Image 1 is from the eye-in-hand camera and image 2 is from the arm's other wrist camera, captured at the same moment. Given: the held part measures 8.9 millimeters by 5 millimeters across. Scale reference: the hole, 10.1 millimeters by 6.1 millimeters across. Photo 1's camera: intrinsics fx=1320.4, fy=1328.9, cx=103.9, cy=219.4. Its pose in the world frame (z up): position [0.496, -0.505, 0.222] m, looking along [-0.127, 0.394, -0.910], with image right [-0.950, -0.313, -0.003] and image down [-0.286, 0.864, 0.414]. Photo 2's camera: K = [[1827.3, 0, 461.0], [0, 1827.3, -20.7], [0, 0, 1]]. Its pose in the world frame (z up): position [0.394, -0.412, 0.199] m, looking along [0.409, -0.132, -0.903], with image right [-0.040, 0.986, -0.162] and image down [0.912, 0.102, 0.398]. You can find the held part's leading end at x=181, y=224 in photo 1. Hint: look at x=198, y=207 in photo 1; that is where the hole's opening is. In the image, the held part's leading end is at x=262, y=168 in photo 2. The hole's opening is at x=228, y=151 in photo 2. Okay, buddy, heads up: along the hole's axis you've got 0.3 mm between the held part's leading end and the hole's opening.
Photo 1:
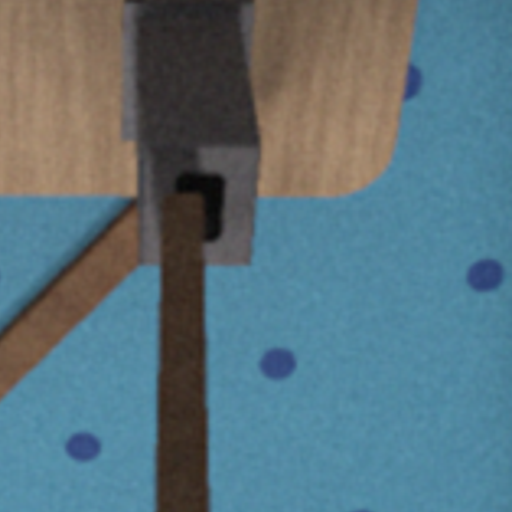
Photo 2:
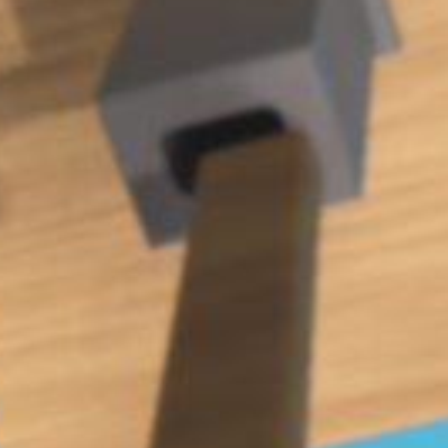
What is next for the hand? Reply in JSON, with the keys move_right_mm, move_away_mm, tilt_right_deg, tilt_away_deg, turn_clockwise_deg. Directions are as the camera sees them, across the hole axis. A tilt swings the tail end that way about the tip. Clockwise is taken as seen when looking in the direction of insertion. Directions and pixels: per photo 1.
{"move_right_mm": 2.2, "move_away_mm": -1.9, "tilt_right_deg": 3, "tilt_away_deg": -1, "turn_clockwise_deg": 1}
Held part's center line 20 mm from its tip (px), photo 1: x=181, y=333
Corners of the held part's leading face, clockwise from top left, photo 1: x=161, y=193, x=203, y=194, x=200, y=254, x=160, y=253
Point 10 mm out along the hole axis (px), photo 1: x=203, y=257
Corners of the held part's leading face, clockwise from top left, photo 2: x=197, y=156, x=307, y=126, x=326, y=180, x=218, y=209
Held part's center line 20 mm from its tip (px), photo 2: x=244, y=311
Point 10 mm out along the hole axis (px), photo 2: x=213, y=212
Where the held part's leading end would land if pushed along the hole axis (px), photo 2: x=262, y=166
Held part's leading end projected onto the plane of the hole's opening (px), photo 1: x=181, y=222

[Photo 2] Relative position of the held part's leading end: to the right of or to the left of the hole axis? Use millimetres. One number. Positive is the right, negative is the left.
3

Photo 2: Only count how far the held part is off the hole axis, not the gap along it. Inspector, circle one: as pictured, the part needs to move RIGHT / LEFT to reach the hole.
Left
